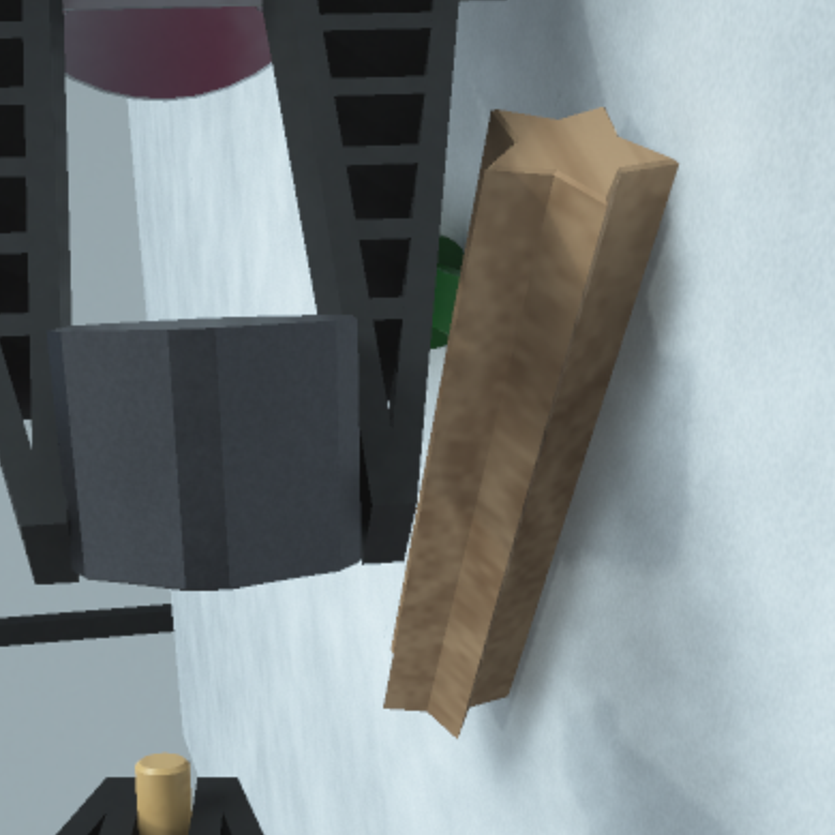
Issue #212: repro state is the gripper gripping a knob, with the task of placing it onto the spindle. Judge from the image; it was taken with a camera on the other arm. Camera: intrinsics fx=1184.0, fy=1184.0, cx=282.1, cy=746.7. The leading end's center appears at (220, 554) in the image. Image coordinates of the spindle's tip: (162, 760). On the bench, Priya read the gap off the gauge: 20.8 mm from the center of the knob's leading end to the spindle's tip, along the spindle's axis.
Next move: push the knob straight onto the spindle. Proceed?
Not yet. Shift the knob 7.1 mm to the left and 7.7 mm toward the viewer. Then slide it straight on.
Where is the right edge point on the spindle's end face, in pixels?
(185, 760)
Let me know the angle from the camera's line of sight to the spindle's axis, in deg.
69.4°
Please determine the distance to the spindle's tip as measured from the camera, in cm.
12.9 cm
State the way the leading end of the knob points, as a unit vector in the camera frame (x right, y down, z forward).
[0.04, 0.93, 0.37]
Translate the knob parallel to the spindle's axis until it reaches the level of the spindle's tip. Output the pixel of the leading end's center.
(225, 734)
